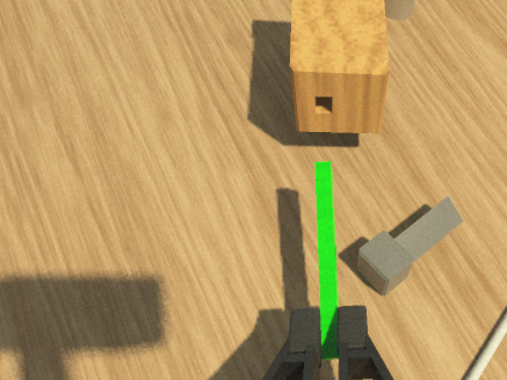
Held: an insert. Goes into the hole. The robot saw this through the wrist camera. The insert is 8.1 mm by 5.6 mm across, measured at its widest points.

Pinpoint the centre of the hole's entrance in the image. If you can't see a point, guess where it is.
(323, 105)

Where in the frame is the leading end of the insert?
(323, 166)

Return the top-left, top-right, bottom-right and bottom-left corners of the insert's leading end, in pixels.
(314, 162), (330, 161), (332, 171), (317, 172)

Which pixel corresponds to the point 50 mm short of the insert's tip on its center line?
(329, 303)

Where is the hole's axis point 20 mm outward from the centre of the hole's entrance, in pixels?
(323, 147)

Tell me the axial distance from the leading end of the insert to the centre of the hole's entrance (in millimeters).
30 mm

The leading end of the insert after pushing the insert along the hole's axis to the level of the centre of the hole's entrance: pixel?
(323, 102)

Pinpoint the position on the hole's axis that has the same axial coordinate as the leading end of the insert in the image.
(323, 169)

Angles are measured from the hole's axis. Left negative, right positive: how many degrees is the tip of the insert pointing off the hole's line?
-2.2°

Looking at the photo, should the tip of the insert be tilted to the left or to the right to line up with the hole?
To the right.

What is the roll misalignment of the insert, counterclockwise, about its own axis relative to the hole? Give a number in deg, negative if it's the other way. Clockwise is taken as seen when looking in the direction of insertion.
5.6

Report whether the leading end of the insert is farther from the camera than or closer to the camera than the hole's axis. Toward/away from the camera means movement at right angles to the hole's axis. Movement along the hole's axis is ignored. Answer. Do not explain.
Closer

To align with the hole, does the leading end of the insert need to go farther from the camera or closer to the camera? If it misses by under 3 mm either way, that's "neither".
neither

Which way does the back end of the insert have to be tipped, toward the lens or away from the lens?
Toward the lens

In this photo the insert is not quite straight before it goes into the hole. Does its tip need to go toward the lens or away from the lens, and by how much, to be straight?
Away from the lens, 8.6°
